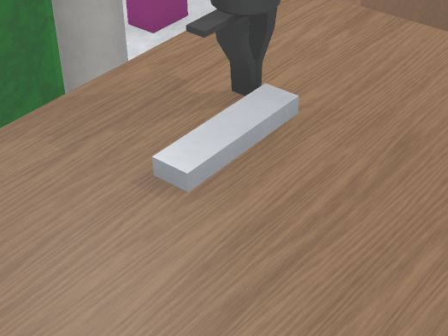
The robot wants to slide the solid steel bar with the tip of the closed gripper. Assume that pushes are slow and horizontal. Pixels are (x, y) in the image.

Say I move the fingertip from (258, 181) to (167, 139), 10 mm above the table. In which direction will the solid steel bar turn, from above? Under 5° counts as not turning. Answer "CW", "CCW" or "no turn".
CW

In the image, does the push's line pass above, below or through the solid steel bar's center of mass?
Below it

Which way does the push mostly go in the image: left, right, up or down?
left
